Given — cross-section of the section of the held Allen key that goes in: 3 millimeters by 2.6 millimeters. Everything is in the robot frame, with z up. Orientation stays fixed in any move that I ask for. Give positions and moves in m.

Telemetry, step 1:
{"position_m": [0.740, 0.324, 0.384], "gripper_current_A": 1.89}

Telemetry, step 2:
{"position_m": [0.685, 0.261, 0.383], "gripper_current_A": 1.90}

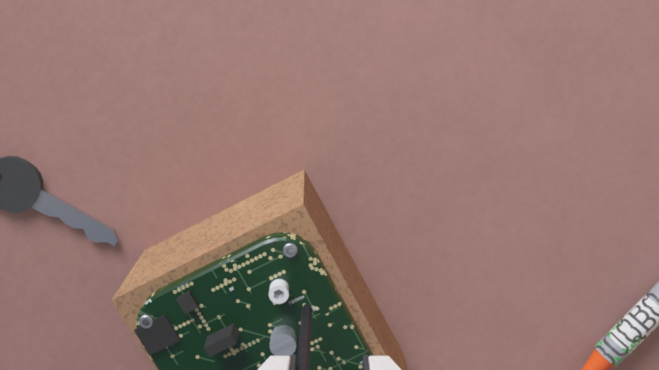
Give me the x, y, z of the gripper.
[0.685, 0.261, 0.383]
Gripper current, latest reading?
1.90 A
